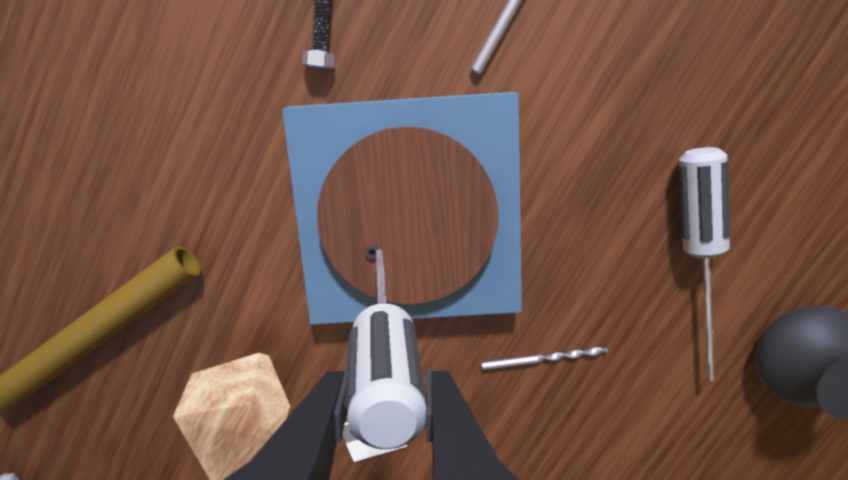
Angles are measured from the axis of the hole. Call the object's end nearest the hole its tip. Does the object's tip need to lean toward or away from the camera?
It needs to lean away from the camera.

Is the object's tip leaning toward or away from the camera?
It's leaning toward the camera.

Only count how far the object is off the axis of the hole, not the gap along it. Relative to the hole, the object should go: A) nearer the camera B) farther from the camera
B

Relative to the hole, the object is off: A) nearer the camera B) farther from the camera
A

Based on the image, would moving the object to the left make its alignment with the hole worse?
No

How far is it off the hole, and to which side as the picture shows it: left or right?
3 mm to the right

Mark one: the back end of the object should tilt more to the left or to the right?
left

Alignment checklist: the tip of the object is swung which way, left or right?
left
